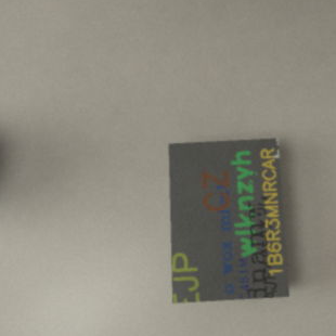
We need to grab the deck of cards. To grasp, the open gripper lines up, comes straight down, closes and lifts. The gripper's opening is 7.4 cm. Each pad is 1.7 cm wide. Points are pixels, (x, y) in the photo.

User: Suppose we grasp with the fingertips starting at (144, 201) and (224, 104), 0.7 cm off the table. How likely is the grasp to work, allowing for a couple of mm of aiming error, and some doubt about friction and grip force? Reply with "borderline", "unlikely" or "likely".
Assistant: unlikely
